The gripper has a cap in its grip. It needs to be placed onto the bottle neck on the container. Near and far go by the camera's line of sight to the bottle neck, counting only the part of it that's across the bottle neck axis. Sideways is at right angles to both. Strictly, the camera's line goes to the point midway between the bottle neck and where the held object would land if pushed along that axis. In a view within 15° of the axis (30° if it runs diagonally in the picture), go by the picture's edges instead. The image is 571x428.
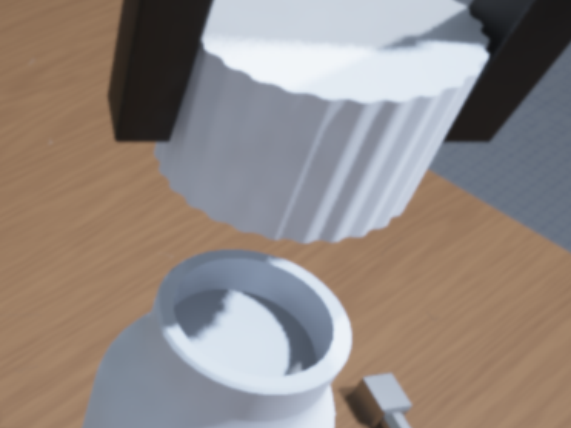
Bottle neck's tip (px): (252, 314)
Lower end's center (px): (279, 158)
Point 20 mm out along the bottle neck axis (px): (289, 237)
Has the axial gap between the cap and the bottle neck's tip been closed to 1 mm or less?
No
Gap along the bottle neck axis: 25.1 mm
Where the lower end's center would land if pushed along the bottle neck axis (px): (237, 259)
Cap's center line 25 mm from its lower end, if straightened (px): (335, 26)
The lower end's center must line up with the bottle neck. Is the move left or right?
Right
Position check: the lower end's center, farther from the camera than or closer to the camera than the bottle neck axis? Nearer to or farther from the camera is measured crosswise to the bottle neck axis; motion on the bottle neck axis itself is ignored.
Farther
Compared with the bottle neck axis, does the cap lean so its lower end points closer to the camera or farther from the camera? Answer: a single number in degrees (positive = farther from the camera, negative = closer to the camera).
-0.9
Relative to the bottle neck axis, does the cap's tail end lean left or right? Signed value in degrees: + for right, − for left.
-1.9
